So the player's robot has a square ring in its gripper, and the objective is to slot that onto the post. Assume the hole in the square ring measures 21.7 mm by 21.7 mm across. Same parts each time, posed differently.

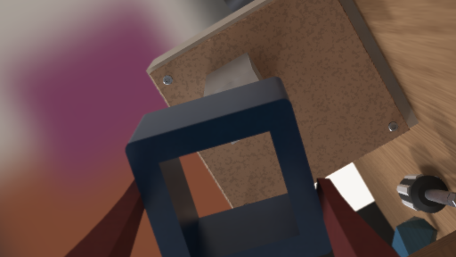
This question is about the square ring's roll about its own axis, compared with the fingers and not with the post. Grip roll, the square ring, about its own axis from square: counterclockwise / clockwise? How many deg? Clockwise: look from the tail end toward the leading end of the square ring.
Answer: counterclockwise, 16.6°

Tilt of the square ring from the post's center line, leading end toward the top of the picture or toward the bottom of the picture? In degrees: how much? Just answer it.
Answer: up, 0.6°

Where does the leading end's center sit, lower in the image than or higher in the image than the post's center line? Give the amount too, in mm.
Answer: higher, 3.8 mm

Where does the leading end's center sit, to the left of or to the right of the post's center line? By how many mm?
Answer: left, 5.0 mm

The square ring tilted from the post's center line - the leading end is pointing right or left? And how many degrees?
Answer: right, 1.2°
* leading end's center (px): (230, 161)
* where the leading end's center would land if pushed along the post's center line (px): (227, 96)

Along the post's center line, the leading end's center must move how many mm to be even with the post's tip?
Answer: Can't tell exactly from nearly end-on: about 54 to 75 mm. A side view would settle it.

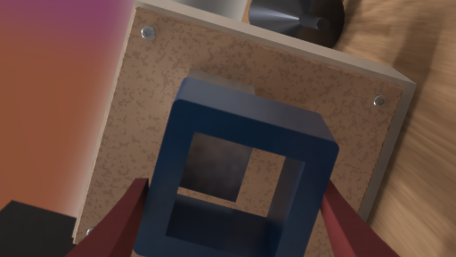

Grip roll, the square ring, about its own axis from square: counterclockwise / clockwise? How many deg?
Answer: clockwise, 16.0°

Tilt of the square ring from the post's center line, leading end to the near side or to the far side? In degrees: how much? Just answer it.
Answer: 0.0°

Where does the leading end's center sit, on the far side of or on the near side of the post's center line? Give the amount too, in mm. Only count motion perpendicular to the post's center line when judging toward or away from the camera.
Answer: far side, 1.7 mm

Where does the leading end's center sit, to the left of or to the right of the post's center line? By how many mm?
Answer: right, 6.2 mm

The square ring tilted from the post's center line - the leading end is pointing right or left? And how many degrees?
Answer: 0.0°
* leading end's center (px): (234, 161)
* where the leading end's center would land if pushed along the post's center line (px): (234, 161)
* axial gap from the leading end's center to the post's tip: 0.1 mm

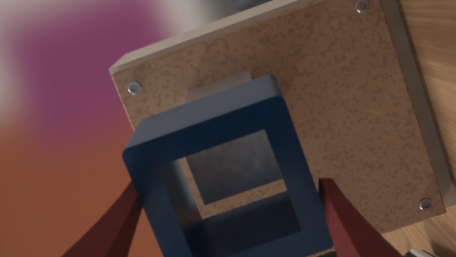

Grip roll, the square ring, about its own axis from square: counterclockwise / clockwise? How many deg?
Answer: counterclockwise, 20.0°

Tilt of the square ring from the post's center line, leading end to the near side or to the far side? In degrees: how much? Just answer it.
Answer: 0.0°

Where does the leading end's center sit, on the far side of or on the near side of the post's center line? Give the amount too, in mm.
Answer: far side, 0.9 mm

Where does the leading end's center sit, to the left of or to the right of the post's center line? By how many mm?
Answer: right, 0.3 mm

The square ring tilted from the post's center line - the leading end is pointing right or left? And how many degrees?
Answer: 0.0°
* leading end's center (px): (230, 161)
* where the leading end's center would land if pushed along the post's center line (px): (230, 158)
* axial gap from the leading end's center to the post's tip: 2.1 mm

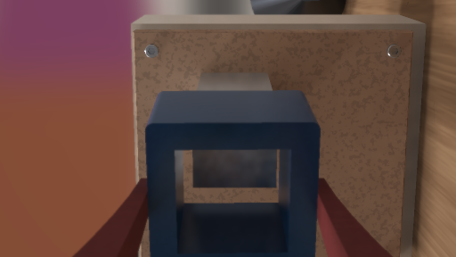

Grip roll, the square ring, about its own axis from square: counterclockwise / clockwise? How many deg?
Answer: 0.0°

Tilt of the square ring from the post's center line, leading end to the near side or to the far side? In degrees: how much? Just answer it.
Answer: near side, 3.9°

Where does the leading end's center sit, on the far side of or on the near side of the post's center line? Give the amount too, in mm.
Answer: far side, 2.1 mm

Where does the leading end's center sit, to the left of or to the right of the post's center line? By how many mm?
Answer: left, 0.8 mm

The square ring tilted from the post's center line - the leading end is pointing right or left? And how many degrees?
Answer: left, 1.0°
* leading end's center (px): (231, 159)
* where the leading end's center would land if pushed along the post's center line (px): (231, 156)
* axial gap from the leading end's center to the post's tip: 1.5 mm
